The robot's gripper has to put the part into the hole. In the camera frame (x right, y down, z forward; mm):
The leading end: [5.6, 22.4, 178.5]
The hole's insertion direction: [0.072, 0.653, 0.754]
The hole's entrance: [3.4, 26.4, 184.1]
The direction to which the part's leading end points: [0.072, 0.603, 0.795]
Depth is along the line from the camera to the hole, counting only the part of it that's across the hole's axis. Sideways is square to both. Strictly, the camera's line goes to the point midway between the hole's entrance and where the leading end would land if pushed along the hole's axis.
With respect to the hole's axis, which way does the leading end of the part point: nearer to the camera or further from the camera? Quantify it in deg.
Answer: further, 4°

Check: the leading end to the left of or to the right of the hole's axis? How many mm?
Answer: right, 2.6 mm

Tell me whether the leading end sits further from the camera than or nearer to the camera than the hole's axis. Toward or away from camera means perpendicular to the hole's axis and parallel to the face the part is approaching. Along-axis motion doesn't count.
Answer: nearer
